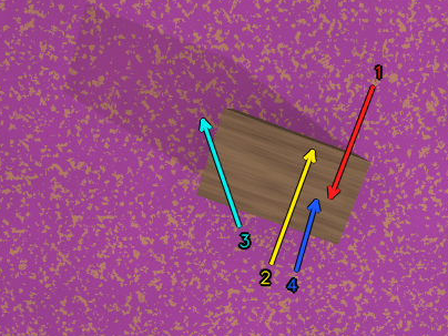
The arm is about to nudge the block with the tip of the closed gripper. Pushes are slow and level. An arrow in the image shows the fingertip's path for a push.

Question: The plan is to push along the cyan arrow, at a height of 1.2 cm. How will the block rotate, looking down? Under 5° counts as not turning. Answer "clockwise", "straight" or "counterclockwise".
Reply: clockwise
